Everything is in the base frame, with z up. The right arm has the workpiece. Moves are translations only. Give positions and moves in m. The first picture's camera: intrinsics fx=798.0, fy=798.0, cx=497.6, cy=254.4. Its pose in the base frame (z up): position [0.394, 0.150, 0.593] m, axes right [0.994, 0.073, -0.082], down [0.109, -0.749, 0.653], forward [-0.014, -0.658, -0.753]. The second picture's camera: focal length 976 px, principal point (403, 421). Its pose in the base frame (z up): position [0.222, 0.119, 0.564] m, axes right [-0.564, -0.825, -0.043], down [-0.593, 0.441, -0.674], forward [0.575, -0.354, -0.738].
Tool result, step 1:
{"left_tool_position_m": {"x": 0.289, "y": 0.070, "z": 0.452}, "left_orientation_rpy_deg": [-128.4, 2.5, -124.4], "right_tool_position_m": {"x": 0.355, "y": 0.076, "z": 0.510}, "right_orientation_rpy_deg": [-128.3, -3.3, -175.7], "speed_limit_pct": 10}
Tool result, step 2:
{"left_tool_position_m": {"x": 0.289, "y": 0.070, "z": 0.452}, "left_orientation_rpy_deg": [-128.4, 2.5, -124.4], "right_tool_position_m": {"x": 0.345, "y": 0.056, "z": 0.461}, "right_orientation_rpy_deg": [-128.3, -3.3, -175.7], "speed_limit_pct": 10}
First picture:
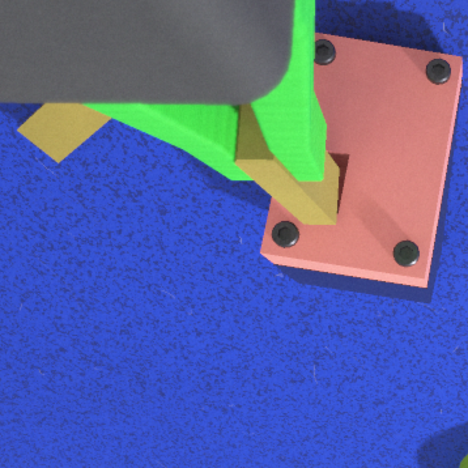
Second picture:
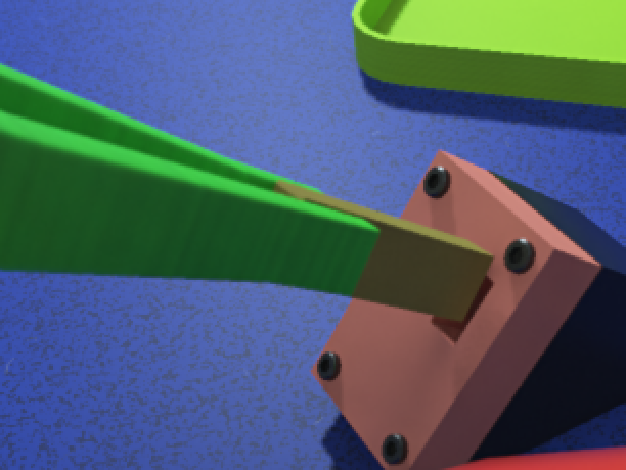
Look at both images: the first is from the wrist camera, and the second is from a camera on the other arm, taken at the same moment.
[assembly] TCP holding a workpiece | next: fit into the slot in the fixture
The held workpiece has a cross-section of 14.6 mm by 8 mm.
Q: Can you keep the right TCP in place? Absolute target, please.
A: {"x": 0.345, "y": 0.056, "z": 0.461}
